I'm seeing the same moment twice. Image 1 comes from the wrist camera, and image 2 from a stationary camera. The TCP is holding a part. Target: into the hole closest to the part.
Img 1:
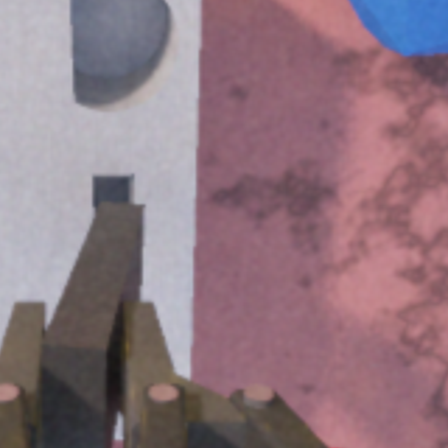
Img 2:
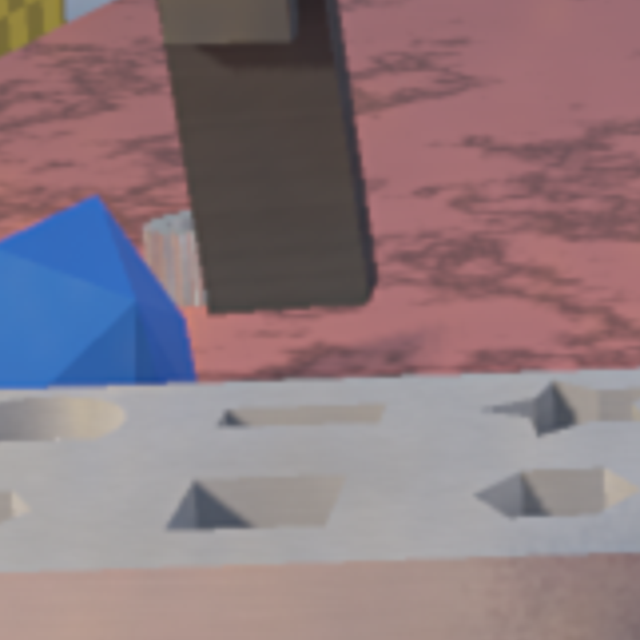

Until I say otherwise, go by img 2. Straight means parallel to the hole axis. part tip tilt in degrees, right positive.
4.5

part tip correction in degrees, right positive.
-4.5

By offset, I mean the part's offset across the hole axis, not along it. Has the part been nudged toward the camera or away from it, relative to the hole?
Away from it

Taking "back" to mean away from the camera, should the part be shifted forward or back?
forward

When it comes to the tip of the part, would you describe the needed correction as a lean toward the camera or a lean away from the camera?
Toward

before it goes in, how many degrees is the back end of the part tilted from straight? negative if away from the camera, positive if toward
+8.1°
